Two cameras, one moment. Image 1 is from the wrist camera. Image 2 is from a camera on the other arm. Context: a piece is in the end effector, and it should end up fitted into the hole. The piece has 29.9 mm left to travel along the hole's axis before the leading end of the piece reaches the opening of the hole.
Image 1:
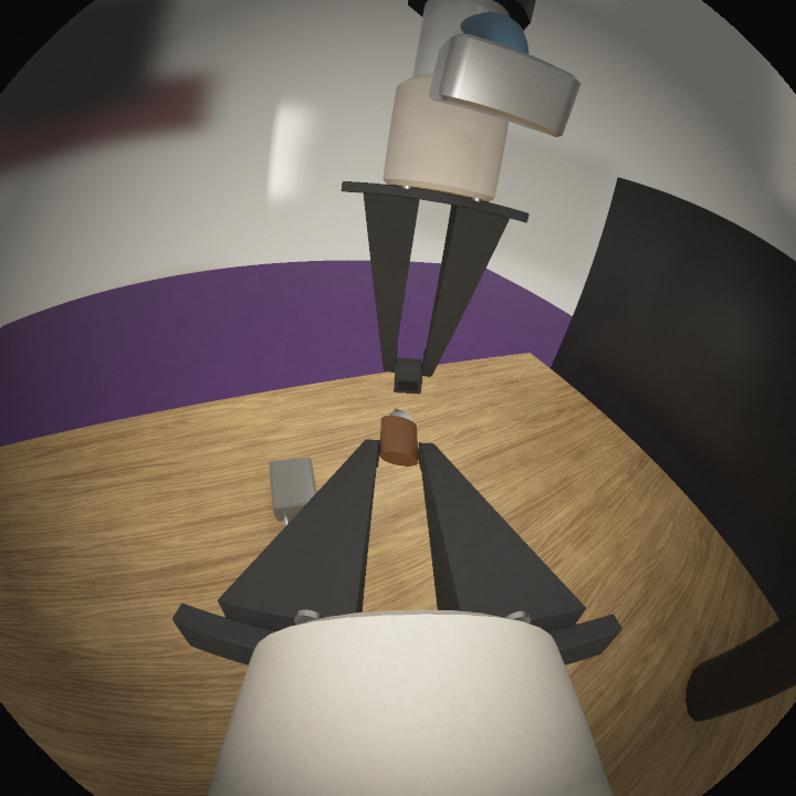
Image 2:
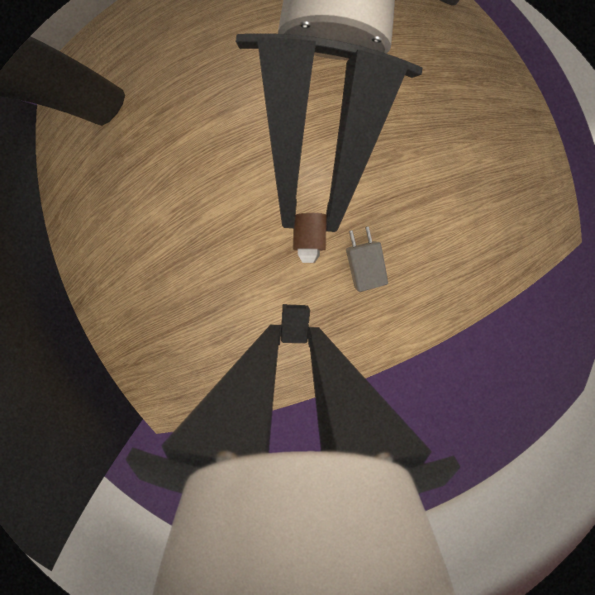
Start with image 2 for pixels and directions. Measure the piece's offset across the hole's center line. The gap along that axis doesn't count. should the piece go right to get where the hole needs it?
no
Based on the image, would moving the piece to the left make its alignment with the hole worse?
No
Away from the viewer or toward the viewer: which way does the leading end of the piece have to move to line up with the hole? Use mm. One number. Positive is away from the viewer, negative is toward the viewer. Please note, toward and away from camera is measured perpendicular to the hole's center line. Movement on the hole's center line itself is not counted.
4.8
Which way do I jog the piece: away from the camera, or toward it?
away
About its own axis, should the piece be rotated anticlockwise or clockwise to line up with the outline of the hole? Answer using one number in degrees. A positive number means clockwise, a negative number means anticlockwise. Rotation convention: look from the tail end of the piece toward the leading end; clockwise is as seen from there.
-25
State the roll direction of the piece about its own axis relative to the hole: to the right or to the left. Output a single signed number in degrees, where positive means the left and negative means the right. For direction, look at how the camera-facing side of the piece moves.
25
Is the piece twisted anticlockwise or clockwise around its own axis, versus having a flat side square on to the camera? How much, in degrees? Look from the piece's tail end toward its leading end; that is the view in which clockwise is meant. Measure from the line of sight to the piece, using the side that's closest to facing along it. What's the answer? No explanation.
Clockwise, 17°
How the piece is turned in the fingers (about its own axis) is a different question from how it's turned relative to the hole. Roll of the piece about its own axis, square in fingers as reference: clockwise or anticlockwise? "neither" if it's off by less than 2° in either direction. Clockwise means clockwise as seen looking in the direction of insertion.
Clockwise
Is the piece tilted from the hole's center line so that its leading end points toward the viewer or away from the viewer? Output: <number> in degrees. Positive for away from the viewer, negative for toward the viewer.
-7
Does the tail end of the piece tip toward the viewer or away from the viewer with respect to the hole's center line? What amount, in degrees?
Away, 7°
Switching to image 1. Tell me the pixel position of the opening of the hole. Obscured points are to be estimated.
[407, 386]
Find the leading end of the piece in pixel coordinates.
[399, 412]
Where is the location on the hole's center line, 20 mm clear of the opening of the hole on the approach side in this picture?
[408, 407]
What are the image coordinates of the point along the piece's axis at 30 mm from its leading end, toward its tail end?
[399, 459]
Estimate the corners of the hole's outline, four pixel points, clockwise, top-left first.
[398, 381], [418, 382], [417, 391], [397, 389]
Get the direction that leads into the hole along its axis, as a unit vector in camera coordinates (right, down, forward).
[0.02, -0.66, 0.75]
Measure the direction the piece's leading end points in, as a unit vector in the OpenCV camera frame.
[0.00, -0.74, 0.67]
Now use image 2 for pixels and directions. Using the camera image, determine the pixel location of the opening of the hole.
[296, 306]
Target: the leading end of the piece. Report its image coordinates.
[308, 262]
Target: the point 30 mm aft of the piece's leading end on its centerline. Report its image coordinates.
[309, 215]
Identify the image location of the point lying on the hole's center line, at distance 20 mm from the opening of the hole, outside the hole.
[298, 276]
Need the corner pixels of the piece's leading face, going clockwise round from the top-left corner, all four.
[302, 262], [313, 262], [314, 263], [304, 262]
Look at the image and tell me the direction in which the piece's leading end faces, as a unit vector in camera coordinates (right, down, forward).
[-0.03, 0.99, 0.10]
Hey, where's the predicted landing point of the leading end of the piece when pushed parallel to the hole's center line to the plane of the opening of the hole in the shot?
[305, 309]
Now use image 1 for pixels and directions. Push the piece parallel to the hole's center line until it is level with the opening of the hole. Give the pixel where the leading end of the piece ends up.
[400, 378]
